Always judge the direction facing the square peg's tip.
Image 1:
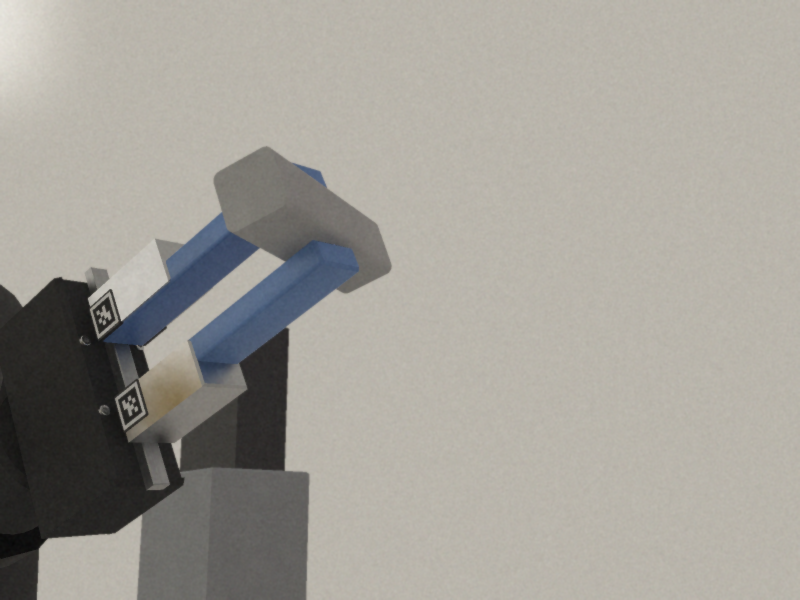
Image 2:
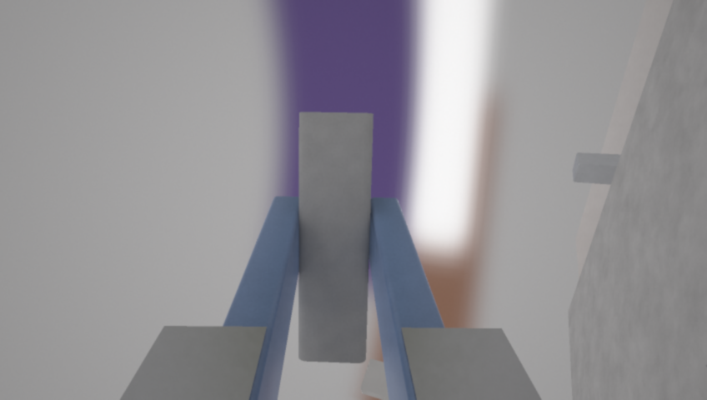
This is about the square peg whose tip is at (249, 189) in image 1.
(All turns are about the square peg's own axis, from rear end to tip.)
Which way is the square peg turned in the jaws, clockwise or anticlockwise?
Clockwise
